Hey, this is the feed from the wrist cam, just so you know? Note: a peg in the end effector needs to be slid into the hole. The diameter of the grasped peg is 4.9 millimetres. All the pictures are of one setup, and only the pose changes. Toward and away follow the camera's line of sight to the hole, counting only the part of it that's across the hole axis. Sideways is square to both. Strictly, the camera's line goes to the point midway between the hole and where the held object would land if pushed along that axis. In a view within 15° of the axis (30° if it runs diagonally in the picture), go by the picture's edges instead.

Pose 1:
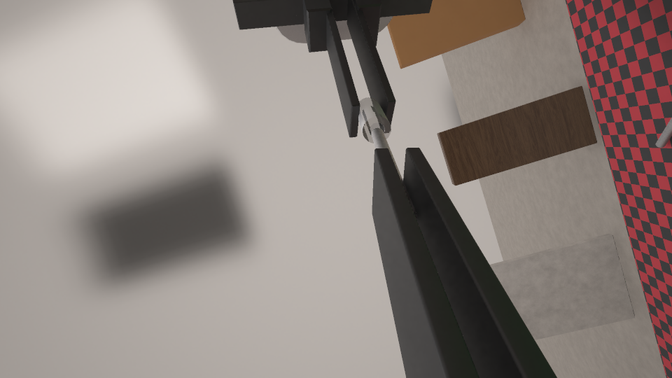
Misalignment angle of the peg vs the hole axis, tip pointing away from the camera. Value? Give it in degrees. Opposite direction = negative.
+1

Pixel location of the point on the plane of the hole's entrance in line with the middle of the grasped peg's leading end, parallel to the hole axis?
[373, 124]

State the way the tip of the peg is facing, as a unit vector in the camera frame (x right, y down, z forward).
[-0.02, -0.48, 0.88]

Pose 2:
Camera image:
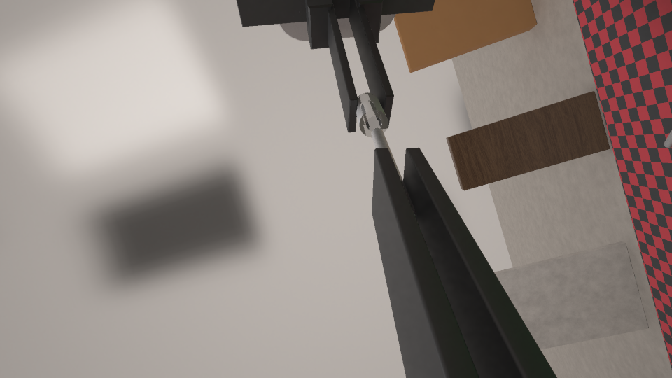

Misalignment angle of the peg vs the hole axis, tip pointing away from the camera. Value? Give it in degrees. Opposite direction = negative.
0

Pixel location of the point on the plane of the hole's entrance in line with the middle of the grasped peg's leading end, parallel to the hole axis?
[373, 123]

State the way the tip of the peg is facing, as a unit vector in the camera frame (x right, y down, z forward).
[-0.02, -0.48, 0.88]

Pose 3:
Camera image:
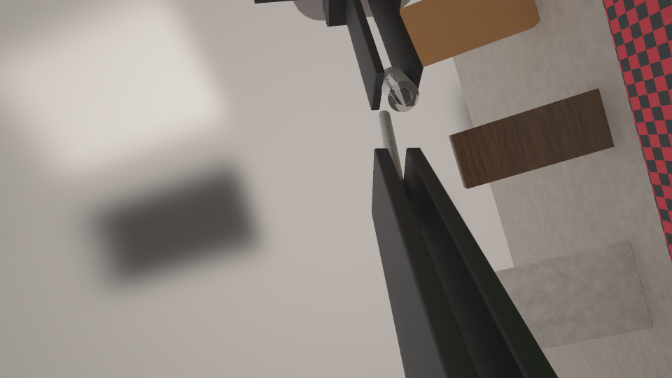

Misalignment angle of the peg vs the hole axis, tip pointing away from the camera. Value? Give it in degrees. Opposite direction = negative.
-7

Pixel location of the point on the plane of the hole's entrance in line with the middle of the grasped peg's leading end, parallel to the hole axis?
[381, 111]

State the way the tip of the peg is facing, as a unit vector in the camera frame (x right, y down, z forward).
[0.02, -0.63, 0.78]

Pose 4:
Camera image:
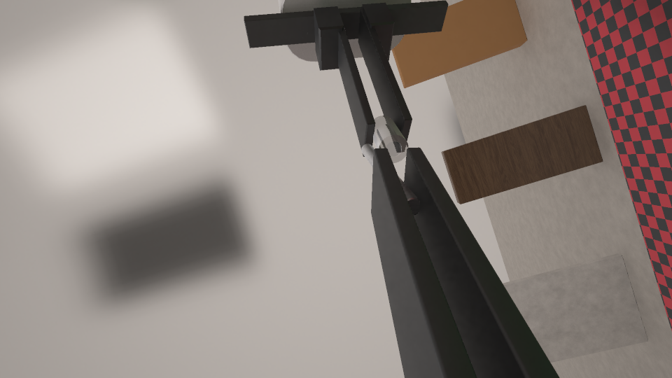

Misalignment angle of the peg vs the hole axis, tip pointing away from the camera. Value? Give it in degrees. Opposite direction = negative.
+5

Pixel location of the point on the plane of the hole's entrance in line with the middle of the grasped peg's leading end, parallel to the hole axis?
[366, 148]

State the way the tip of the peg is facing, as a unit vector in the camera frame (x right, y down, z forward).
[-0.10, -0.33, 0.94]

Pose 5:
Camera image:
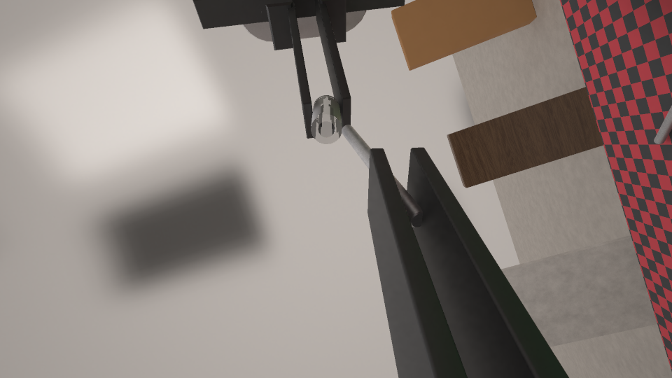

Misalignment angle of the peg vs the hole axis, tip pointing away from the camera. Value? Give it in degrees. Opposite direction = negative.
-4

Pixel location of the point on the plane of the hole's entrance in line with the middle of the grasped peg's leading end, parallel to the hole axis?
[347, 129]

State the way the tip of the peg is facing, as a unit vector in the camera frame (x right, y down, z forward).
[-0.27, -0.50, 0.82]

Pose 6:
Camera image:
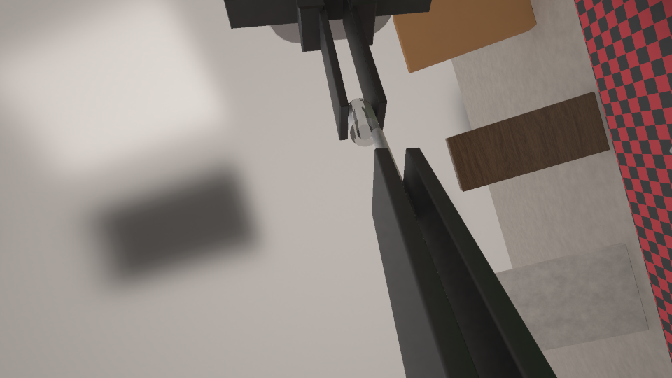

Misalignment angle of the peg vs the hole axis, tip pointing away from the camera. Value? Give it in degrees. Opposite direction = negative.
0

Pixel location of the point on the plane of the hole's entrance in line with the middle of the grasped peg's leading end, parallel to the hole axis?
[376, 132]

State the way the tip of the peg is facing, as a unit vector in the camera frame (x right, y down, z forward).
[-0.02, -0.48, 0.88]

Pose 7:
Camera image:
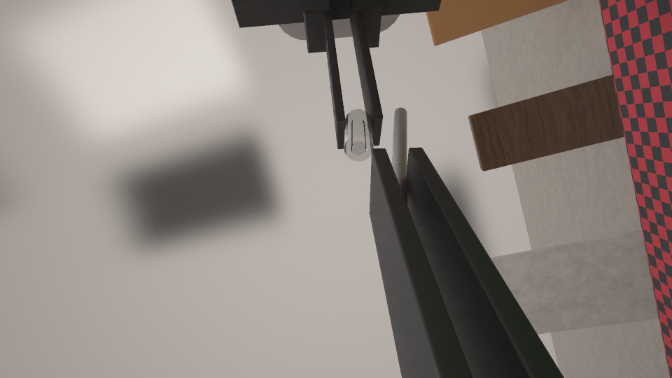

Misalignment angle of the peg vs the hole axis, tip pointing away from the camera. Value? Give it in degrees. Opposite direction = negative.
-6

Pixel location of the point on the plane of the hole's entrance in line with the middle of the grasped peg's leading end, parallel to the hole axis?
[399, 109]

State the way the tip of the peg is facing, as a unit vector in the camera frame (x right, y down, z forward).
[0.15, -0.65, 0.74]

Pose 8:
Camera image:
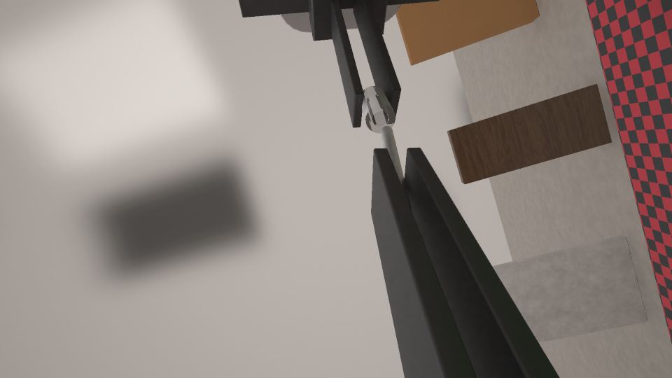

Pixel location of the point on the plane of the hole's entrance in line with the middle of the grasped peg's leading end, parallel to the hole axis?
[384, 125]

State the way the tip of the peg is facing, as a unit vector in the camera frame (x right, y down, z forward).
[0.05, -0.50, 0.87]
